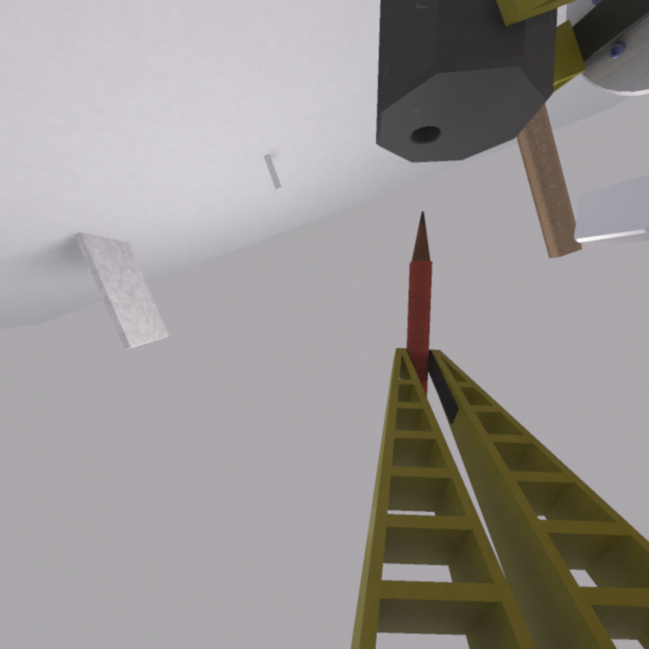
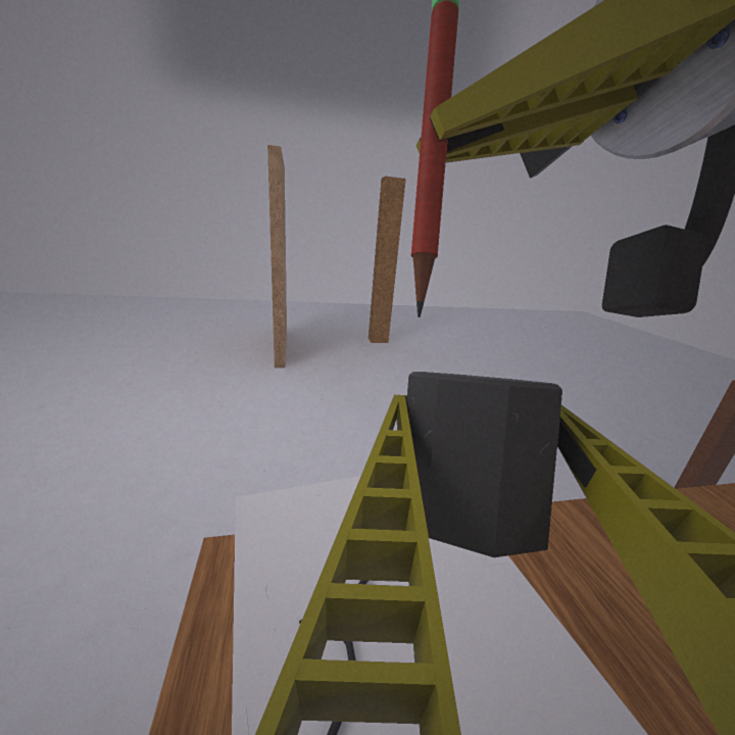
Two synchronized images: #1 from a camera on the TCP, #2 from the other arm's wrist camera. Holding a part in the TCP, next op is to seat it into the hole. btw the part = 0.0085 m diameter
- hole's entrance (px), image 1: [425, 135]
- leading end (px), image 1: [422, 211]
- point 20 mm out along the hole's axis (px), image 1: [423, 198]
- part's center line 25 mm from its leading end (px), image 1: [420, 276]
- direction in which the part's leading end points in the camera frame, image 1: [0.02, -1.00, -0.04]
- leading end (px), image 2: [418, 317]
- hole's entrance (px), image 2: [460, 375]
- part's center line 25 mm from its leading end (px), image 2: [425, 238]
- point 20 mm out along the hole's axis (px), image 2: [465, 317]
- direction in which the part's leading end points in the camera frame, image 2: [-0.08, 1.00, 0.02]
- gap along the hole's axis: 17.6 mm
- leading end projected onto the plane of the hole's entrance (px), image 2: [414, 371]
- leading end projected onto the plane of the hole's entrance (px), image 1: [424, 164]
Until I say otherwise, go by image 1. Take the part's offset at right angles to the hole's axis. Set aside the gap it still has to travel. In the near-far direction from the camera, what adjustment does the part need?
Move it nearer the camera.
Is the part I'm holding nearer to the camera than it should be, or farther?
It's farther than it should be.
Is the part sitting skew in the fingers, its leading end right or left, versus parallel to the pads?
left
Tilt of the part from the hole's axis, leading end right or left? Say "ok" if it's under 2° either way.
ok
